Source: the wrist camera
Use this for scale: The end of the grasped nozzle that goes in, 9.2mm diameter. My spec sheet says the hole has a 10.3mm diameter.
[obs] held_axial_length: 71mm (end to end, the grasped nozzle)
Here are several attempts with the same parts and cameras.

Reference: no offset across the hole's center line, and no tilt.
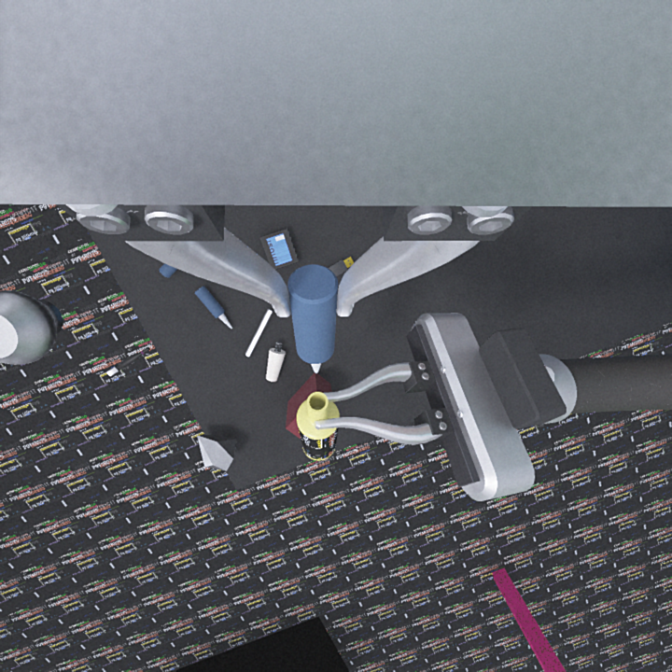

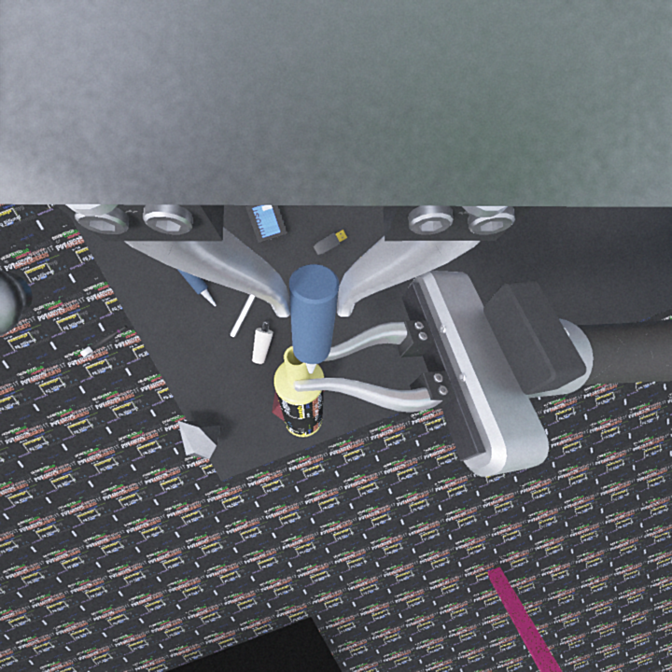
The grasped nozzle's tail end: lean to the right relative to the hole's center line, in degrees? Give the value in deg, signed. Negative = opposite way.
2
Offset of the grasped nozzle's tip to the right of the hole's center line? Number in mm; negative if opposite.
6.5
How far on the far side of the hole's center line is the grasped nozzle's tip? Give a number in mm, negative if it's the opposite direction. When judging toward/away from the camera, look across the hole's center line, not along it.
-10.4
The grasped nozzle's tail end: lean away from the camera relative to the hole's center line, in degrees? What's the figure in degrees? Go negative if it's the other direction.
0

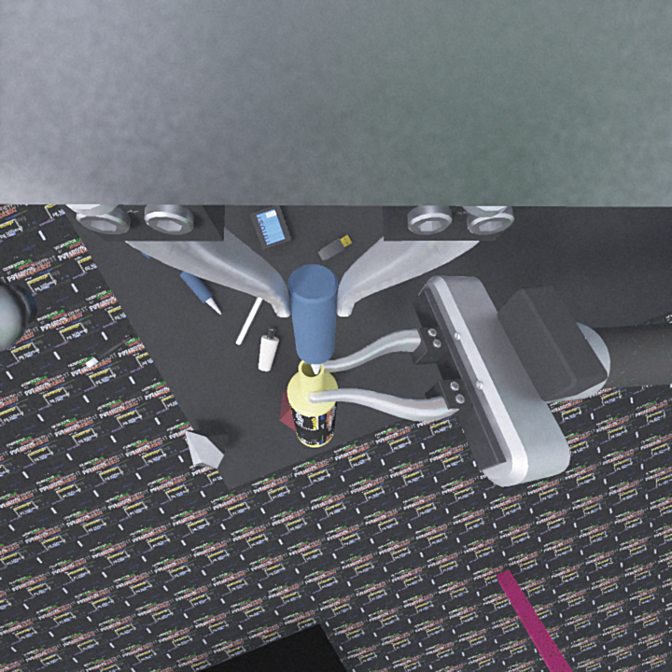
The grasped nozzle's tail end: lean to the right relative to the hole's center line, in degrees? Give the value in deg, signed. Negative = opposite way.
0
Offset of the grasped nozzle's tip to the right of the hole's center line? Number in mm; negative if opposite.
2.4
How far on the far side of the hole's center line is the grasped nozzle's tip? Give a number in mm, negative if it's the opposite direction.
-3.3
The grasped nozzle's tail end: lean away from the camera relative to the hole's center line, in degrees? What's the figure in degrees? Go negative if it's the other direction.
0
